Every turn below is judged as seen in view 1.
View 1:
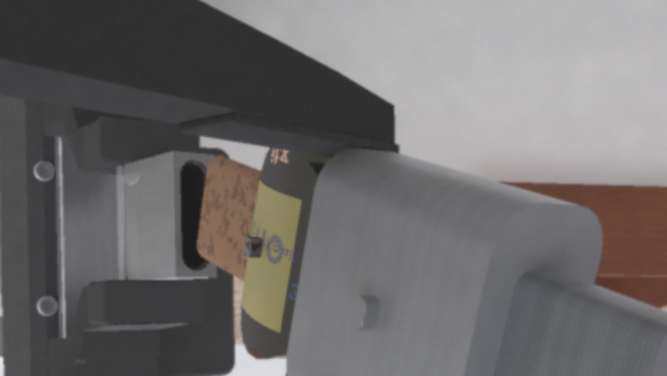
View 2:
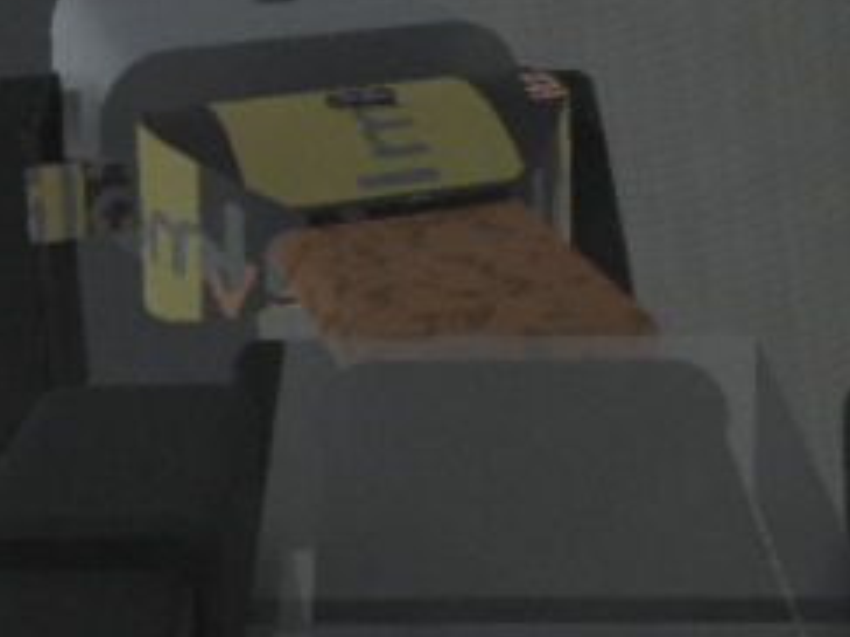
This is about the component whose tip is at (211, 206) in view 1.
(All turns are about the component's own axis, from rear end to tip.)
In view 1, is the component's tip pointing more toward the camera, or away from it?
away
